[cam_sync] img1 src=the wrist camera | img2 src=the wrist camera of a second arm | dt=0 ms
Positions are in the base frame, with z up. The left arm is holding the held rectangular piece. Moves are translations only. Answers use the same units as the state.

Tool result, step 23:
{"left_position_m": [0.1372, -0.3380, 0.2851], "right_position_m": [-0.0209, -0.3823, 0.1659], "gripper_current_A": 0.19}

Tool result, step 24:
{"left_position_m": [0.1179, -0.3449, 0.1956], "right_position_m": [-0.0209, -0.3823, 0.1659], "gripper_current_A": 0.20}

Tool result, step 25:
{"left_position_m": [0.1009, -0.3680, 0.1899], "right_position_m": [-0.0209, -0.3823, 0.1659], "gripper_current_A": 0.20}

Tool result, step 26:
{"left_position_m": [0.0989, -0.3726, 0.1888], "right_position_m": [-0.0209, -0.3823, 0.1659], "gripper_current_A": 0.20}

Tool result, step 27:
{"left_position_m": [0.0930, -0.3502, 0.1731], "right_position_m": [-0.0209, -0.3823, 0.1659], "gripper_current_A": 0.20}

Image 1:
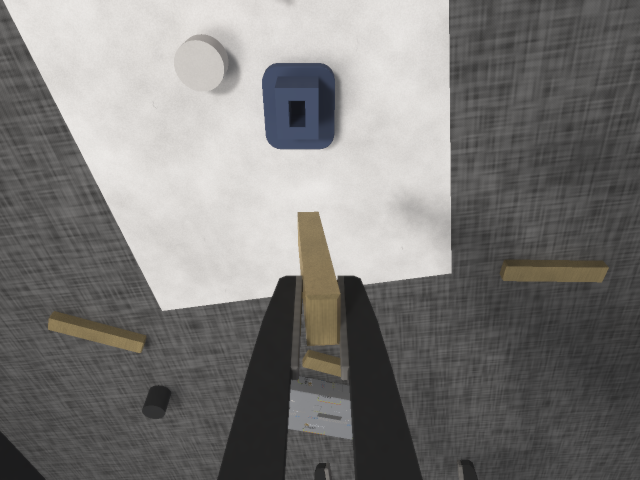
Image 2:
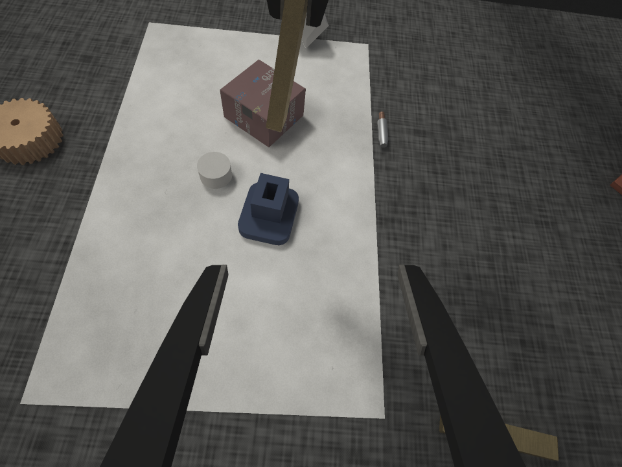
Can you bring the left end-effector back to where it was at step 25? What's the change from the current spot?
[0.0079, -0.0178, 0.0168]
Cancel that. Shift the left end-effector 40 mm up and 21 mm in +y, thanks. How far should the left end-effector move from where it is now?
[0.0000, 0.0210, 0.0400]
